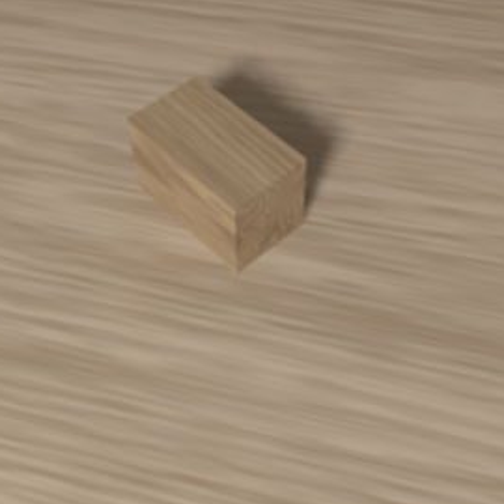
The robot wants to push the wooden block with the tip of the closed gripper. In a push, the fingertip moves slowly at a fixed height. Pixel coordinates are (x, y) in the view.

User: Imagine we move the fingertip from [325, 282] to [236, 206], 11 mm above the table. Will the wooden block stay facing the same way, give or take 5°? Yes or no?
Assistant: Yes
